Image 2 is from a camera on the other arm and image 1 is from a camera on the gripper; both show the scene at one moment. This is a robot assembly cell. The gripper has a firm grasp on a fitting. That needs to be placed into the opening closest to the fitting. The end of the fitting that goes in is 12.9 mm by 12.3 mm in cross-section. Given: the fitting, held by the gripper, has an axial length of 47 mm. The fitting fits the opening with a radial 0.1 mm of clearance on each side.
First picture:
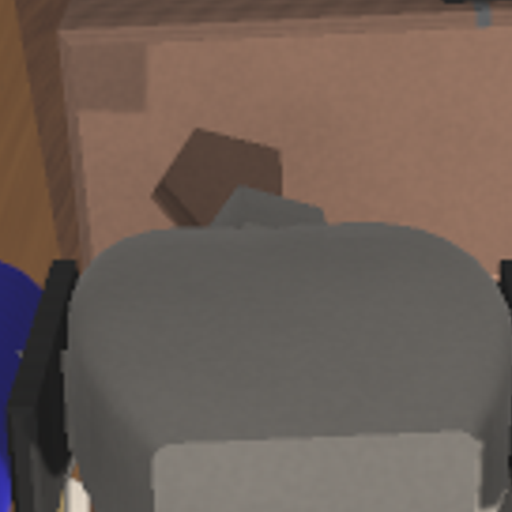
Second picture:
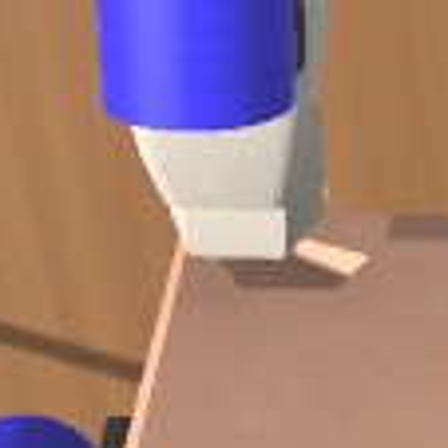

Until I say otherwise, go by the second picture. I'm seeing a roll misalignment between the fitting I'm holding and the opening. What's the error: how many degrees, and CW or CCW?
3° CW
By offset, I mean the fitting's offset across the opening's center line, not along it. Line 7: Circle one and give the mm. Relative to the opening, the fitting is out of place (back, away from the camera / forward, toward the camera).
Forward, toward the camera, 3.3 mm
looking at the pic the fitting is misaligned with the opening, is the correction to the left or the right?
to the right
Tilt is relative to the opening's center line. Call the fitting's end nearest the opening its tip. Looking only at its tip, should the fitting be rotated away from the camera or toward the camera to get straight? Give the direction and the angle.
Toward the camera, 5°
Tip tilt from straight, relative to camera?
5° away from the camera.
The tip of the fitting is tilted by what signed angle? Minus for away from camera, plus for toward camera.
-5°
